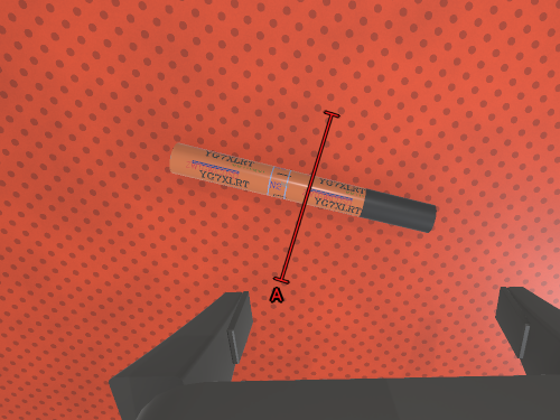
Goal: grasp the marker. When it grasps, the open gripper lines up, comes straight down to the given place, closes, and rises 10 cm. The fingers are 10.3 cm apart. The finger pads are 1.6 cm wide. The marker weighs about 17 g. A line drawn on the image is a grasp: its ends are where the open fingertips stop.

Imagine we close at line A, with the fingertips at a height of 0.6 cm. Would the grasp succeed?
Yes.
